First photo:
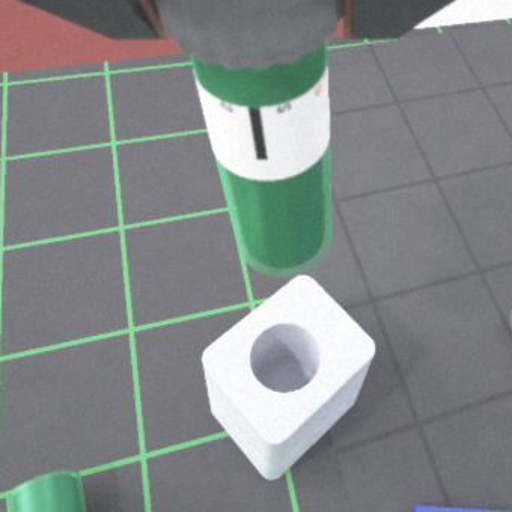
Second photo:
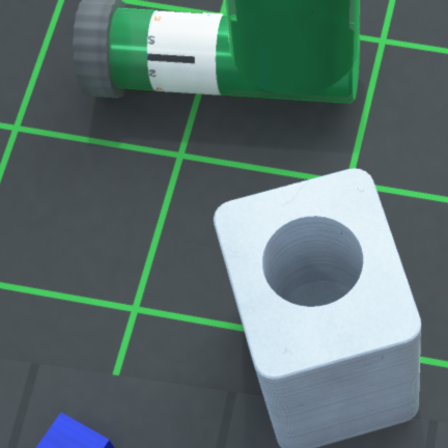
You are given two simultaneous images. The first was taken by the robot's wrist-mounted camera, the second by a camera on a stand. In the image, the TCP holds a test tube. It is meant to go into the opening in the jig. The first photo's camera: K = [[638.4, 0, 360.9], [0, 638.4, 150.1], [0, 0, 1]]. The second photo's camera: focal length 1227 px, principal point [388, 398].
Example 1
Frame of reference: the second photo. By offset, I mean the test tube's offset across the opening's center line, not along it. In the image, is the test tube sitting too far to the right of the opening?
Yes
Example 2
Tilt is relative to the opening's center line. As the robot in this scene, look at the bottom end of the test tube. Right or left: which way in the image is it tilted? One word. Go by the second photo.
left
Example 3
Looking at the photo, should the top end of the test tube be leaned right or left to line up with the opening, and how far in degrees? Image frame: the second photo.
Left, 4°
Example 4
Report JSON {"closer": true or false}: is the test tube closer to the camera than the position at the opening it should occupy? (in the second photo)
{"closer": false}
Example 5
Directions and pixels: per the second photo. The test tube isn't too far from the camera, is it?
Yes, it is.
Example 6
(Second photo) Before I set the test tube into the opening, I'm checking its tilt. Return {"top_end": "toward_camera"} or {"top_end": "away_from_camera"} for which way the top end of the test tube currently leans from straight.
{"top_end": "away_from_camera"}
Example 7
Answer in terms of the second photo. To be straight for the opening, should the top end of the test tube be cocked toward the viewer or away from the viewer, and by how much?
Toward the viewer, 5°
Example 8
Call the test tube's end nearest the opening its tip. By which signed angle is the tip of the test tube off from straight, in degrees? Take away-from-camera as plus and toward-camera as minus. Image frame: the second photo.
-5°
